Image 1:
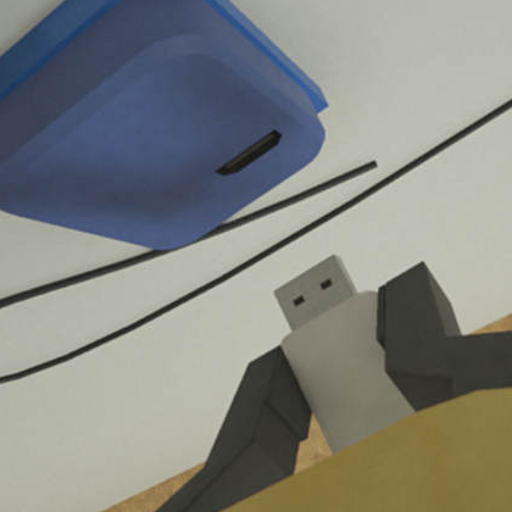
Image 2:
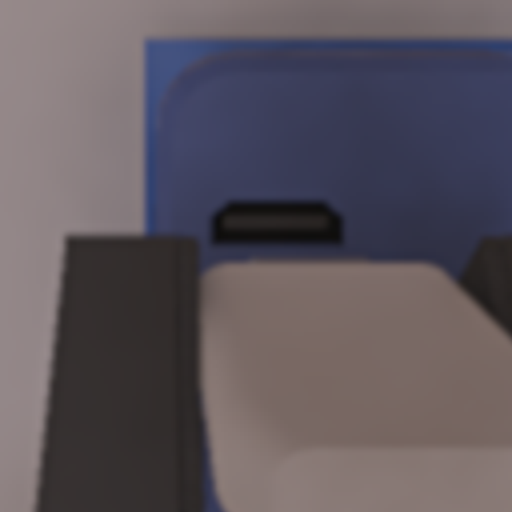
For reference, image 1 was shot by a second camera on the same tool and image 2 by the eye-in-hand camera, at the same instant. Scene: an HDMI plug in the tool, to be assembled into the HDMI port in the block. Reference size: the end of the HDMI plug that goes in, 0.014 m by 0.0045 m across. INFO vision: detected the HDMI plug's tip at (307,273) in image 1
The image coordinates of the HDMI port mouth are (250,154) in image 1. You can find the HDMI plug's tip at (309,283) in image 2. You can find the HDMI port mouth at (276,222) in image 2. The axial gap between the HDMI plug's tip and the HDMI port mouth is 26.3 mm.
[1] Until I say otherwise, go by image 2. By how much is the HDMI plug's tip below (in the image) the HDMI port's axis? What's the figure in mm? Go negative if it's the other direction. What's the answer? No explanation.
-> 0.0
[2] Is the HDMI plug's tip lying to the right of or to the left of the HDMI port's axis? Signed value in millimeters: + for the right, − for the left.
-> 0.0
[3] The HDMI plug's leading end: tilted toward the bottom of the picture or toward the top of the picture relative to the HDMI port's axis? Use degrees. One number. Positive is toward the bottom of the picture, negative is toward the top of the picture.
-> 0
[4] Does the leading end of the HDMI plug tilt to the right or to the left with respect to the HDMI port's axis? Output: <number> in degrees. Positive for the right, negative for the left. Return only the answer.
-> 0
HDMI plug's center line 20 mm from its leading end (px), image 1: (354,369)
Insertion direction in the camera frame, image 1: [-0.44, -0.89, 0.14]
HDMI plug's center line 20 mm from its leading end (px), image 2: (345,352)
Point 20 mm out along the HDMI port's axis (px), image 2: (299,265)
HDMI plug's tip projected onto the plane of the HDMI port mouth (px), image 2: (276,222)
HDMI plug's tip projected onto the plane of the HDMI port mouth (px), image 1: (250,154)
